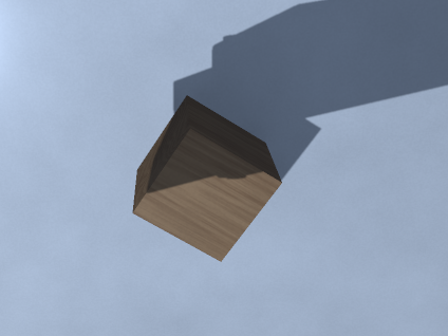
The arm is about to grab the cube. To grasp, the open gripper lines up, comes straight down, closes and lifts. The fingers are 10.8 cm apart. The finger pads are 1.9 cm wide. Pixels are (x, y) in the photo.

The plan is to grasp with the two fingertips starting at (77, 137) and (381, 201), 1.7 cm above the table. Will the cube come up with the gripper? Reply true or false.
true
